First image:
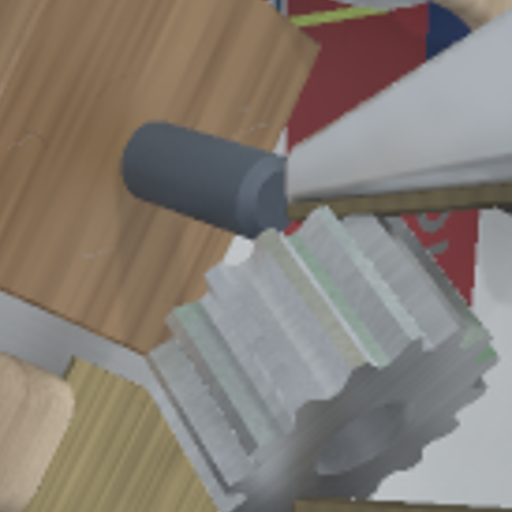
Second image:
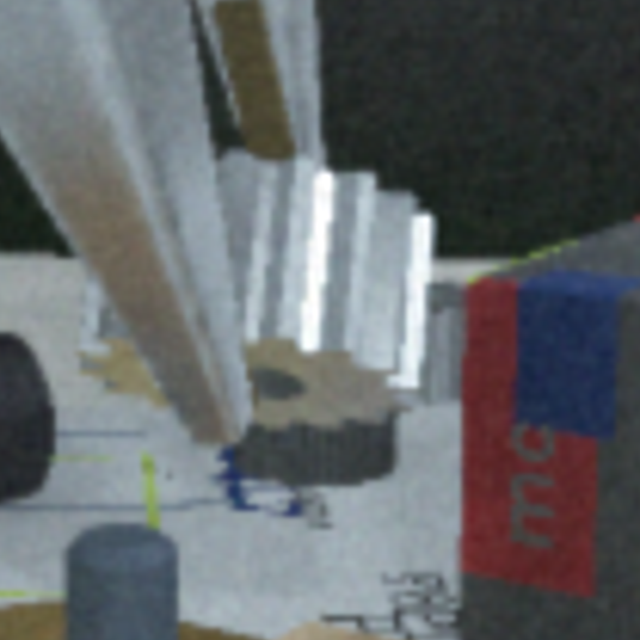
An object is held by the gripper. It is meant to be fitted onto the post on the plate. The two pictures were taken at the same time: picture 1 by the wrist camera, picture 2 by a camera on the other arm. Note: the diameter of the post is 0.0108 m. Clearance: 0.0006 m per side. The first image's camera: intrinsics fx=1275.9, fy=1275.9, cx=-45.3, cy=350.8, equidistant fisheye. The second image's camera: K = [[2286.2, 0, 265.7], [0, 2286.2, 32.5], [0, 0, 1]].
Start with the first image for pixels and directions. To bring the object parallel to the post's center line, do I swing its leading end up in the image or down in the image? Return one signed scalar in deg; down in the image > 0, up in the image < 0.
+29
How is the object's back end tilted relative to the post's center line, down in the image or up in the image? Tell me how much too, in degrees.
29° down
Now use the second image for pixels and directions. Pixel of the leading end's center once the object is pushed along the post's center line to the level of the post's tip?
(245, 511)
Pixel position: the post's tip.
(121, 534)
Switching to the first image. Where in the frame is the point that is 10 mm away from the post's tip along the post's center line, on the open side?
(340, 223)
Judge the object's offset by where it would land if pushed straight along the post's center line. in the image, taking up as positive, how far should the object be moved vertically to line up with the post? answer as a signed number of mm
+11.7 mm
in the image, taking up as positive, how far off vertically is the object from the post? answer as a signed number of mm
-11.7 mm
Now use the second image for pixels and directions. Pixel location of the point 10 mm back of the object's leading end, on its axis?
(257, 282)
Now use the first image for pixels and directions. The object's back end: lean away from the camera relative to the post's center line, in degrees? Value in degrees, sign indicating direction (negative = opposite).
+7
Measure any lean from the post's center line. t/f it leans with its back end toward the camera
false
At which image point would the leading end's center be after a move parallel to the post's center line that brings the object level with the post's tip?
(203, 281)
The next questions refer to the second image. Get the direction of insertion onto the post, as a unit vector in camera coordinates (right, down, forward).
[-0.01, 1.00, 0.08]
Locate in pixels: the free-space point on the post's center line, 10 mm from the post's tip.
(122, 429)
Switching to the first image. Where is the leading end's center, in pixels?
(281, 314)
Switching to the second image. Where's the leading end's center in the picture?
(246, 382)
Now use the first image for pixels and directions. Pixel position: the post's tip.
(278, 201)
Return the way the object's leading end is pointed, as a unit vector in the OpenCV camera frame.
[-0.38, -0.75, 0.55]
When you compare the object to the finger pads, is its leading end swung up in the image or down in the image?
Up
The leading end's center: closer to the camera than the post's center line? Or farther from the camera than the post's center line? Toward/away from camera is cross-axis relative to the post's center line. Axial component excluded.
Closer
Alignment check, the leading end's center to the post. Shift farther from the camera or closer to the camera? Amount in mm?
7.4 mm farther
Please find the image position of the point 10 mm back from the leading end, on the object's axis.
(329, 384)
